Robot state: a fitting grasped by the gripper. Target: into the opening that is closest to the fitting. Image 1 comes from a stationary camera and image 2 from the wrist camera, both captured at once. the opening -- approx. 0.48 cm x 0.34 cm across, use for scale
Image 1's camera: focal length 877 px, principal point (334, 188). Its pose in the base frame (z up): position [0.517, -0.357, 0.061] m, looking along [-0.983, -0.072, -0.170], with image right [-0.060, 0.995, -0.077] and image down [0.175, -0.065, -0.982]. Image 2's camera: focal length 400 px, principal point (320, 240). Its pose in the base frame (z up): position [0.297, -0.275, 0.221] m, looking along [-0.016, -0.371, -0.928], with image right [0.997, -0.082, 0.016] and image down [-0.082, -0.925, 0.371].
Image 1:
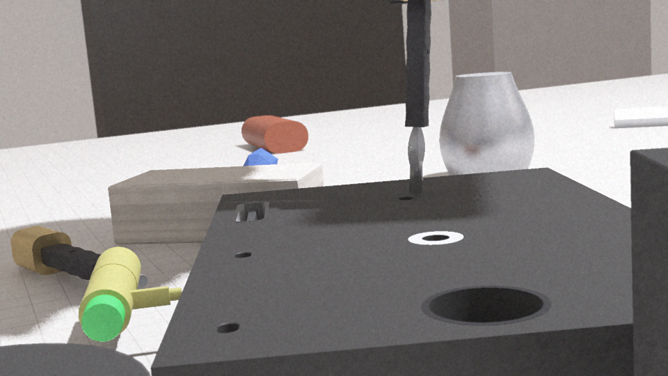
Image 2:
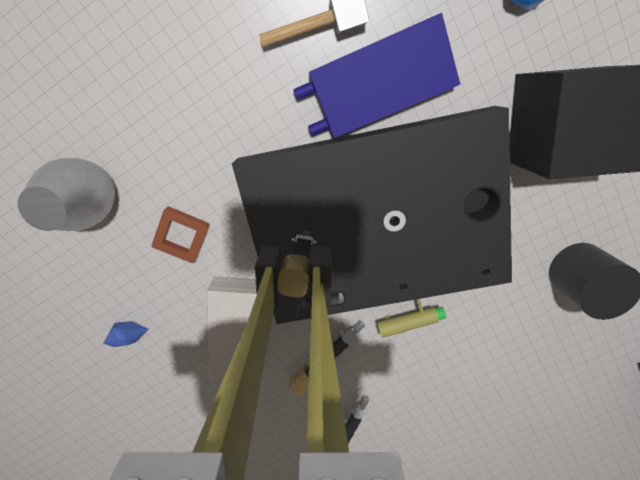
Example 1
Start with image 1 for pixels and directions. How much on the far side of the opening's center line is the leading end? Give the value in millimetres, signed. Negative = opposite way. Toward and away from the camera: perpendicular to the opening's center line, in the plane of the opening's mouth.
1.1
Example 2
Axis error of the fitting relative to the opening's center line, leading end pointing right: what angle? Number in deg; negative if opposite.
-5
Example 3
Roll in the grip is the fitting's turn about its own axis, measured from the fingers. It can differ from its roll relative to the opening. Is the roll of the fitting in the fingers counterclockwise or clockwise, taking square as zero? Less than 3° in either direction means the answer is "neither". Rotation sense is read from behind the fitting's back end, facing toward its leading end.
clockwise
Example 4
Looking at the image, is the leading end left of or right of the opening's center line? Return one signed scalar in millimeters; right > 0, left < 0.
2.7
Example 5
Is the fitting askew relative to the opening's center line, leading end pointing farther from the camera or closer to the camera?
closer
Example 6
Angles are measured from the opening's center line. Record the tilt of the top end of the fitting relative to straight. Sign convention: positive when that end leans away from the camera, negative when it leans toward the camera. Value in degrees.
3°
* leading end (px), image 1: (415, 192)
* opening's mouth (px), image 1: (406, 198)
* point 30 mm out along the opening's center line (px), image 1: (398, 85)
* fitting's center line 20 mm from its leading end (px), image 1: (417, 117)
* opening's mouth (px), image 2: (308, 237)
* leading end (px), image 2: (306, 233)
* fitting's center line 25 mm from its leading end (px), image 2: (302, 248)
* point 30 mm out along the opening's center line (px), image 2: (308, 260)
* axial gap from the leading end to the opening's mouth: 1.1 mm
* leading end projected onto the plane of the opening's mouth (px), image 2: (306, 232)
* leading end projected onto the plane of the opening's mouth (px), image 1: (416, 196)
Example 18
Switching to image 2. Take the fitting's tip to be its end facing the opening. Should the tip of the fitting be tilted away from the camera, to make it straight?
No
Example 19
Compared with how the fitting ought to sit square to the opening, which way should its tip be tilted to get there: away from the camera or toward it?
Toward it
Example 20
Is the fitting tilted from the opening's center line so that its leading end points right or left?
right
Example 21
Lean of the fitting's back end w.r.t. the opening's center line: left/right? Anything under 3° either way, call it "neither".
left
